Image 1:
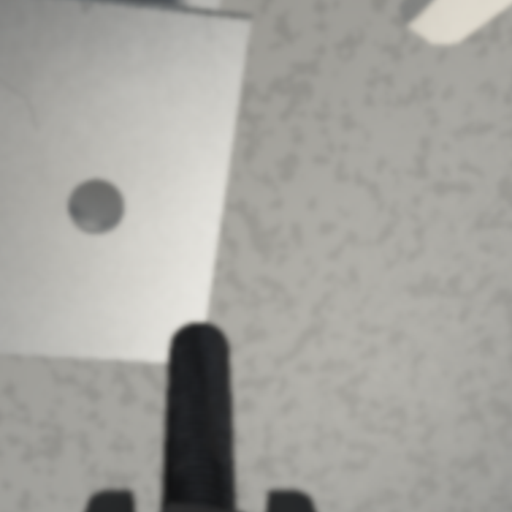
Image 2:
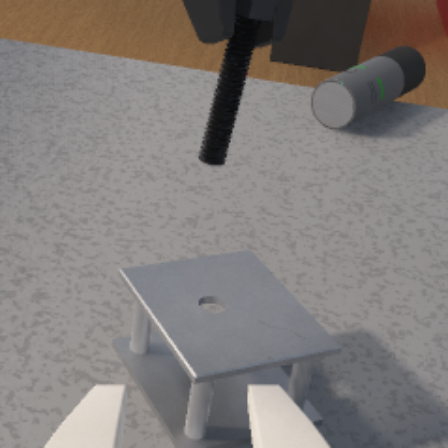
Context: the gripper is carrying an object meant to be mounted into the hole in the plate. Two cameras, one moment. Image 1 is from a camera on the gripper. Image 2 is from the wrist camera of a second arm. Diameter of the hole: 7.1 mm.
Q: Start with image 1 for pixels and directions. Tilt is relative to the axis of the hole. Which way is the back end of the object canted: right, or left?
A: It's canted left.
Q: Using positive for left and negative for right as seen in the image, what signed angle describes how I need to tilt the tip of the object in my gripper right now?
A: 9°
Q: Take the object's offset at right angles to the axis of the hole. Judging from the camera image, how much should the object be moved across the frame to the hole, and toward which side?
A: 6.8 mm toward the left
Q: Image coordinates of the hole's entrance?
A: (96, 207)
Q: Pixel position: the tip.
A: (198, 347)
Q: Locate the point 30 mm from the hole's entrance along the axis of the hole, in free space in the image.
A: (118, 312)
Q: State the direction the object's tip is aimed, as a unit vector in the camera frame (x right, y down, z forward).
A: [0.00, -0.57, 0.82]
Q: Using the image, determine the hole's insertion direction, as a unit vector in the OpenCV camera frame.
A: [-0.15, -0.55, 0.83]
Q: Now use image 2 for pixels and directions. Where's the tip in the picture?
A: (211, 161)
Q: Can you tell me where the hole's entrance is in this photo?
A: (212, 304)
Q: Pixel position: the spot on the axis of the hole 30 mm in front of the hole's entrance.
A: (230, 193)
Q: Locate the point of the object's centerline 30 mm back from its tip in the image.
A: (246, 21)
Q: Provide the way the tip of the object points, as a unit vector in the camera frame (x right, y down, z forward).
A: [-0.22, 0.87, 0.44]
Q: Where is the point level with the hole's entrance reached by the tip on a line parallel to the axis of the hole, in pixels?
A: (189, 311)
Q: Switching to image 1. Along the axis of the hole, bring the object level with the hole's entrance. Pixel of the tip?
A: (152, 201)
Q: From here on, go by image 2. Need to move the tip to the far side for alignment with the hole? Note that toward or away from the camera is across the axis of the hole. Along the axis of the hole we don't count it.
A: Yes
